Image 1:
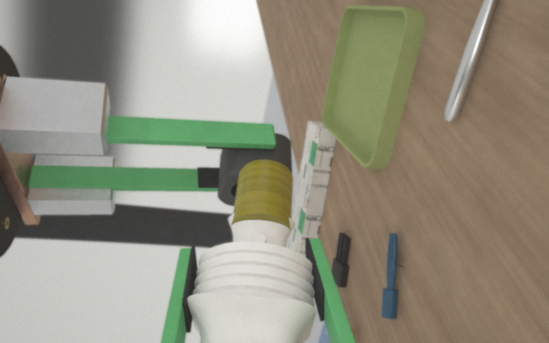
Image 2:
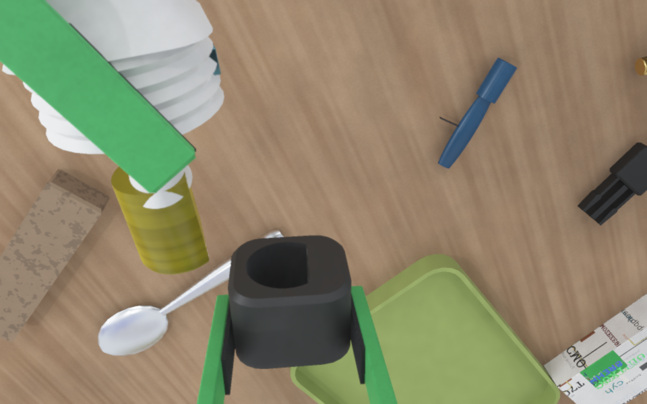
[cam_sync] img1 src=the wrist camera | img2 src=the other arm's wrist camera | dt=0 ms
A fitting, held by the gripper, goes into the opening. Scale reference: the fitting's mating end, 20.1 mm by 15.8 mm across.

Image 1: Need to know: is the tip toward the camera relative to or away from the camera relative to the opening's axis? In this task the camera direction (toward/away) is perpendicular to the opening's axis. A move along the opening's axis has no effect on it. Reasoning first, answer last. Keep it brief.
Image 1: tip at [266, 176], opening at [255, 192]
Image 2: tip at [182, 248], opening at [285, 263]
Let g be the gap along the axis, d the offset away from image 1's camera, and s the offset to the right in image 1
s ≈ 4.4 mm
In image 1 it looks -5.9 mm out along the axis: 0.87 g + 0.49 d - 0.01 s = -5.9
In image 2 it looks -25.1 mm across the axis (right is positive): 0.98 d - 0.2 s = -25.1
Solving: g = 7.2 mm, d = -24.7 mm
=> toward
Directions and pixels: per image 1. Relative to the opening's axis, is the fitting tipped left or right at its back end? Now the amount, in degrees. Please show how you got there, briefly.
Tip at [266, 176]
50 mm back along its center line: [252, 307]
If it were straight, that would be at [266, 314]
The difference has a component of 13.4 px left
At about 3.29 px/mm, that's 13.4 / 3.29 = 4.1 mm
Its back end leans asin(4.1 / 50) = 5° that way, so its tip points right
=> 5° left
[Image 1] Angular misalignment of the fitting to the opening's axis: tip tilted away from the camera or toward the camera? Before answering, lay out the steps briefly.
If it were straight, the fitting would be seen about 58° from end-on
It's seen about 52° from end-on
Its back end leans 58 - 52 = 6° toward the camera, so its tip points away from the camera
=> away
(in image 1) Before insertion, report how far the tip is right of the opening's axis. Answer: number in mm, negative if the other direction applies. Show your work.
Tip at [266, 176], opening at [255, 192]
Gap along the axis ≈ 7.3 mm
Pushed straight in, it lands at [266, 159]
Its miss has a component of 10.9 px right
Scale that way ≈ 2.49 px/mm
Offset = 10.9 / 2.49 = 4.4 mm
=> 4.4
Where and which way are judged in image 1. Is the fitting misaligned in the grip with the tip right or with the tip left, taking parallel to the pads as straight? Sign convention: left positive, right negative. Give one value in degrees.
-9
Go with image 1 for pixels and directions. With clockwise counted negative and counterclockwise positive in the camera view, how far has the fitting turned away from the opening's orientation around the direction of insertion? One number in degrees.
+12°
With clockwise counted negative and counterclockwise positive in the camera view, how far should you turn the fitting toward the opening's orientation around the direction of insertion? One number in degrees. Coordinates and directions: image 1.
-12°
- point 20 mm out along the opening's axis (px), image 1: [254, 235]
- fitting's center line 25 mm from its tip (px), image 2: [154, 161]
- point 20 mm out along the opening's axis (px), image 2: [281, 196]
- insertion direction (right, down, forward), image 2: [0.01, 0.88, 0.48]
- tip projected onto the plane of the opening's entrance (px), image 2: [186, 271]
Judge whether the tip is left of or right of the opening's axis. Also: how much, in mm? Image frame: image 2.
25.0 mm left
